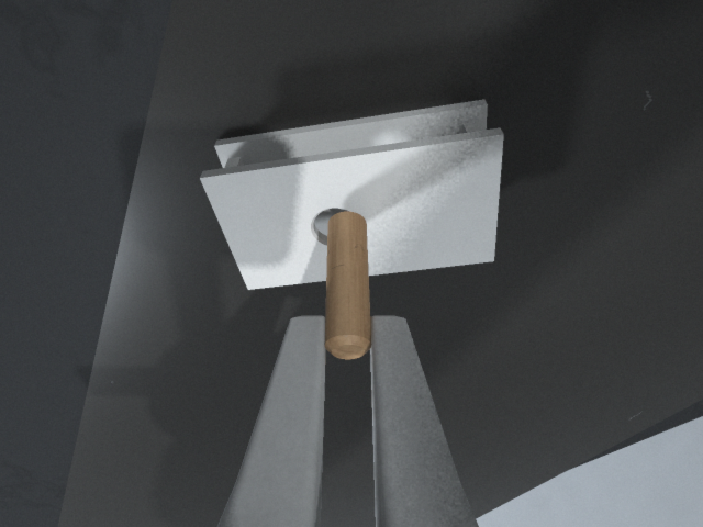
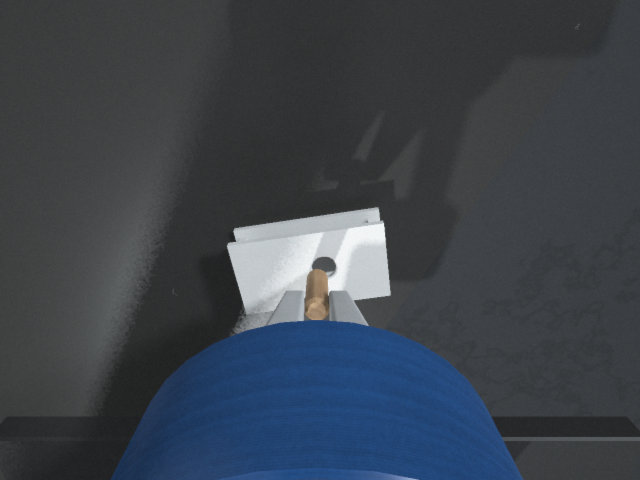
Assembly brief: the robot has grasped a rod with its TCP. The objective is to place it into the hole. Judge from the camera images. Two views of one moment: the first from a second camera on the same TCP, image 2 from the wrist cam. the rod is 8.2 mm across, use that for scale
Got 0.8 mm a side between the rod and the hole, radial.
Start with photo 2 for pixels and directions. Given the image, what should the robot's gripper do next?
Tilt the rod's tail end 11° away from the camera, pivoting on its tip. Shift the rod 2.7 mm right and 3.2 mm toward the camera. Then guide it straight in.
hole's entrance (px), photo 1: (335, 227)
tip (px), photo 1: (347, 220)
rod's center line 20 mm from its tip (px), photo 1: (347, 299)
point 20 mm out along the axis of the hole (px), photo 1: (333, 292)
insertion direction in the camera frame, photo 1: [0.00, -0.68, 0.74]
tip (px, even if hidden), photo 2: (317, 278)
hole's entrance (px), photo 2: (323, 268)
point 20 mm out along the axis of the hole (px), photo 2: (324, 296)
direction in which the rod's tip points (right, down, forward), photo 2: [0.01, -0.27, 0.96]
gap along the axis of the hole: 1.8 mm
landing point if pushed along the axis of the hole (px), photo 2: (317, 275)
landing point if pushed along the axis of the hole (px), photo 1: (347, 215)
